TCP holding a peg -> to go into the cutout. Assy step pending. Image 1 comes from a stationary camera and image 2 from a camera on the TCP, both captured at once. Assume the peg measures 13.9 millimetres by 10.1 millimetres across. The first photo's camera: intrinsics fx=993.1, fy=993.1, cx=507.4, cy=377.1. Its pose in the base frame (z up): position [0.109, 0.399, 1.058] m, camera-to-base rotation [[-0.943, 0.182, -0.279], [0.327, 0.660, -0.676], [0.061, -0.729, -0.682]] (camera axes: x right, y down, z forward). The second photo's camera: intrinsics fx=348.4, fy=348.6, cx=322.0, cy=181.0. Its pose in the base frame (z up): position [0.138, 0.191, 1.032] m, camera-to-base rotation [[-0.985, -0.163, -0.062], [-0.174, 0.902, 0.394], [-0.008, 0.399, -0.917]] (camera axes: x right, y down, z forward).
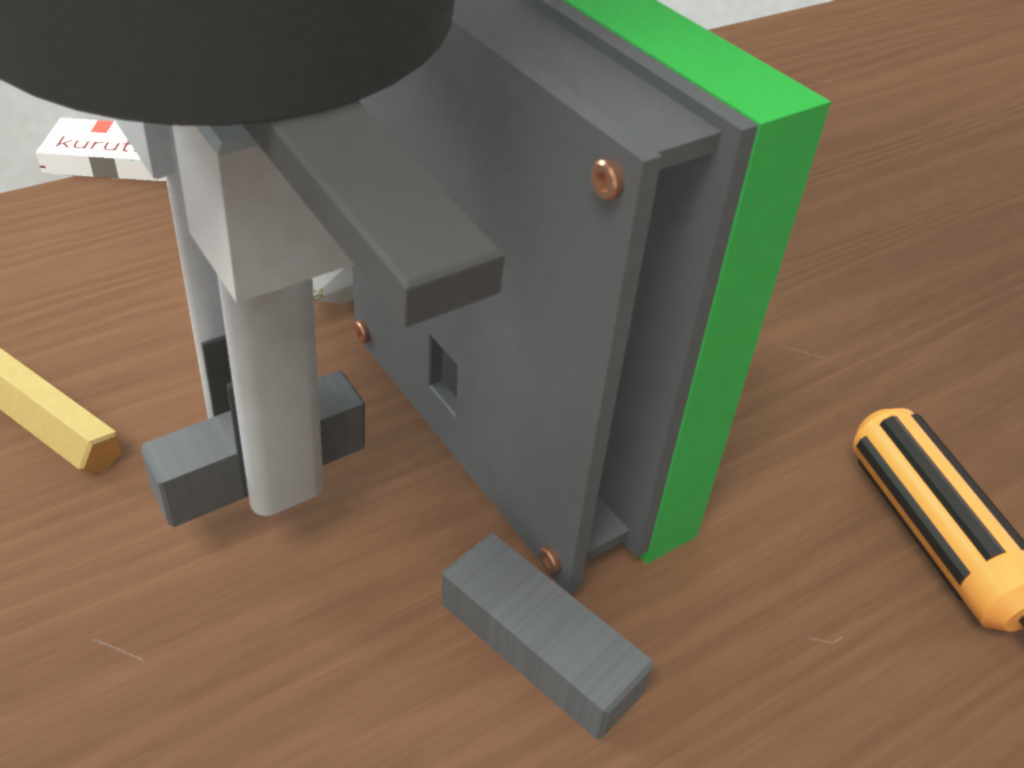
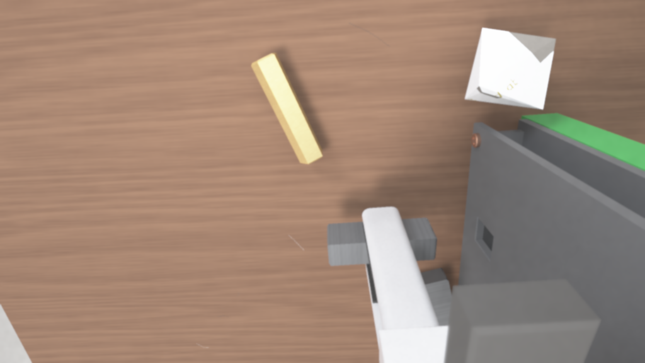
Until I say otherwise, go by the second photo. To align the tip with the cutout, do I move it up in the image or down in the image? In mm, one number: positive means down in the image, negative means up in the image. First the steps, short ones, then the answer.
Tip at (431, 238), cutout at (483, 238)
Gap along the axis ≈ 19.9 mm
Pushed straight in, it lands at (483, 234)
Its miss has a component of 3.6 px up in the image
Scale that way ≈ 2.61 px/mm
Offset = 3.6 / 2.61 = 1.4 mm
Answer: 1.4
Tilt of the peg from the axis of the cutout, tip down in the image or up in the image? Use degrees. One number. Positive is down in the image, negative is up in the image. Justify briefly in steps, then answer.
Tip at (431, 238)
30 mm back along its center line: (355, 242)
If it were straight, that would be at (355, 242)
The difference has a component of 0.0 px up in the image
At about 2.56 px/mm, that's 0.0 / 2.56 = 0.0 mm
Its tail end leans asin(0.0 / 30) = 0° that way
Answer: 0
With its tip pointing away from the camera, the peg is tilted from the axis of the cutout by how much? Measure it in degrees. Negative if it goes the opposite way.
0
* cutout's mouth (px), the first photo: (442, 376)
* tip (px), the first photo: (355, 408)
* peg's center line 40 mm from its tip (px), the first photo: (159, 485)
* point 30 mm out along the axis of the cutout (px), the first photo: (311, 428)
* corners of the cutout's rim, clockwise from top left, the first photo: (430, 335), (456, 365), (455, 415), (429, 385)
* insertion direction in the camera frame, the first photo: [0.83, -0.34, 0.44]
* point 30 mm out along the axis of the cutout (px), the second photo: (406, 243)
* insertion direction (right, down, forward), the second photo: [1.00, -0.07, -0.04]
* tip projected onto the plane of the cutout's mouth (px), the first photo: (439, 375)
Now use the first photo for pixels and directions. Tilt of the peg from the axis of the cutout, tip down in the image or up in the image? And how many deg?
0°
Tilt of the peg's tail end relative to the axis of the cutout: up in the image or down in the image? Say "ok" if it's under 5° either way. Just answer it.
ok
